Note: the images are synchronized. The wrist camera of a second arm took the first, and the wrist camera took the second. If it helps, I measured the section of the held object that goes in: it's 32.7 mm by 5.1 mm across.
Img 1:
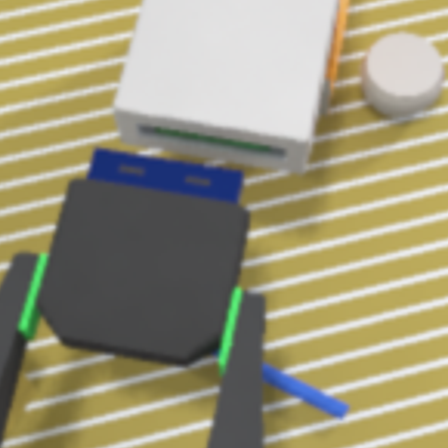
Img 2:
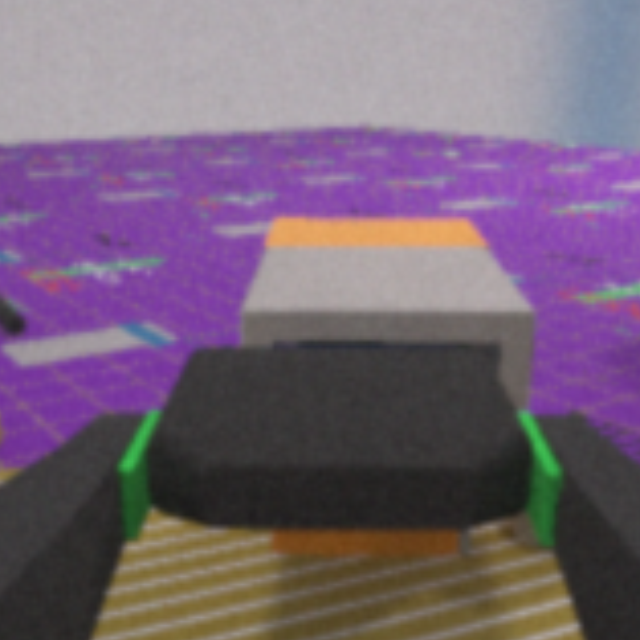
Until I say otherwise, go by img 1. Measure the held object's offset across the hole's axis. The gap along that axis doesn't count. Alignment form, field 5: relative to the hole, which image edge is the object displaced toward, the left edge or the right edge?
Left edge
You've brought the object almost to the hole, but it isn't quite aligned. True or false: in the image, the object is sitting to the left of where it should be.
True
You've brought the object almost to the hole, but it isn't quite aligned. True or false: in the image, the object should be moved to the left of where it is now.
False
